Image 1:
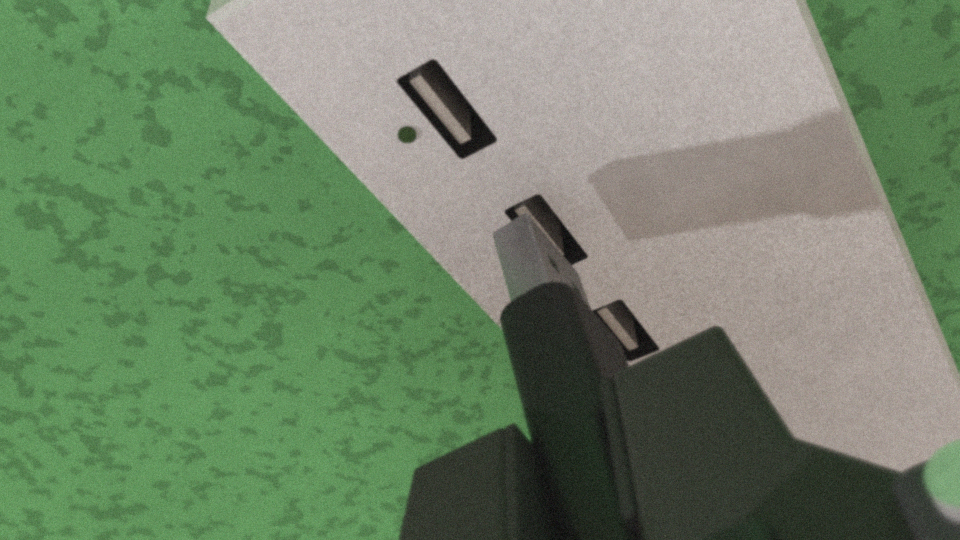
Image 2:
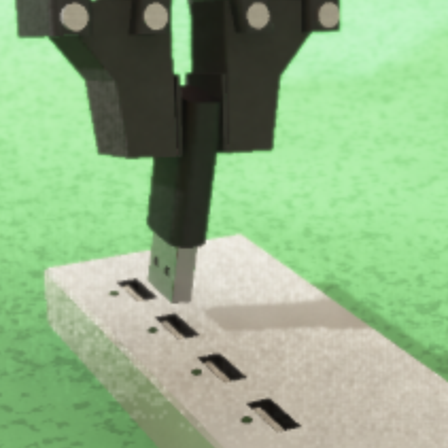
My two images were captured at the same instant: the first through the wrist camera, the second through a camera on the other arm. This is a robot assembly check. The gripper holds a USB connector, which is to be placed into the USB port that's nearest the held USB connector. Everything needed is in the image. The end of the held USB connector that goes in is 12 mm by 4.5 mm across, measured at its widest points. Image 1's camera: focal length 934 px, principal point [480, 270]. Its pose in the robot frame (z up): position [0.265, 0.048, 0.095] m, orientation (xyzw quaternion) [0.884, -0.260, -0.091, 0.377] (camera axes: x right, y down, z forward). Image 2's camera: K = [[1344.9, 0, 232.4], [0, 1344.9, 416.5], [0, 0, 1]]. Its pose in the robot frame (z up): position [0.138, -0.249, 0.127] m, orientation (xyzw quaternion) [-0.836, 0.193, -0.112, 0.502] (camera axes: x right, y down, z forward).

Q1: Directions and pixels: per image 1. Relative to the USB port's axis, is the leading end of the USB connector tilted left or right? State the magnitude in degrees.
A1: left, 7.9°

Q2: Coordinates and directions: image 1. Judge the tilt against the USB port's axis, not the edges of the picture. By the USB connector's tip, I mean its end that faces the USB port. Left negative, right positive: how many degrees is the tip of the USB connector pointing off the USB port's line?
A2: -7.9°

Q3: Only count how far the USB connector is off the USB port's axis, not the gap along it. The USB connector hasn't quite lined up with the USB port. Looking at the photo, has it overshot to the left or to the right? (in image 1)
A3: It has overshot to the left.

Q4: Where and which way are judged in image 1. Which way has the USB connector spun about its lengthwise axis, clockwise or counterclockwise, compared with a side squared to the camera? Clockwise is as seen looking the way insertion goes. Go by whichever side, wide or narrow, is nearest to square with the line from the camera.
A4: counterclockwise

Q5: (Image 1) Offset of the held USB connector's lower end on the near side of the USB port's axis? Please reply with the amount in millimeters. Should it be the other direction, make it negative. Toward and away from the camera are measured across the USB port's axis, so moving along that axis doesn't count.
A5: 3.2

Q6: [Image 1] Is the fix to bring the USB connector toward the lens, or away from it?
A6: Away from the lens, 3.2 mm.

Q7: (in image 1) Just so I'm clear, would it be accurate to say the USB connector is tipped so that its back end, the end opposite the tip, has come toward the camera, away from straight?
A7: Yes
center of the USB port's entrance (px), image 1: [547, 234]
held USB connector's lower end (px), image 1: [536, 253]
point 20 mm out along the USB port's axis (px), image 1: [564, 368]
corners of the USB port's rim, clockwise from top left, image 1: [502, 210], [539, 192], [589, 257], [554, 273]
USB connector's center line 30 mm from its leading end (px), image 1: [608, 477]
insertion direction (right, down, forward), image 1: [-0.04, -0.71, 0.70]
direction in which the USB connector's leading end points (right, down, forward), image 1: [-0.17, -0.67, 0.73]
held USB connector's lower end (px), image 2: [168, 292]
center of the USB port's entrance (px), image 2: [176, 326]
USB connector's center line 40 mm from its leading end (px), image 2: [192, 93]
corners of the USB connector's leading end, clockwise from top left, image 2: [146, 281], [166, 280], [191, 302], [170, 304]
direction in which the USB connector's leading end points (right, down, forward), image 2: [-0.13, 0.89, 0.43]
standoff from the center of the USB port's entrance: 6.1 mm
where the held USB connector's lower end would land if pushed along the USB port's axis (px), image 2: [169, 319]
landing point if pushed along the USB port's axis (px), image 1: [532, 216]
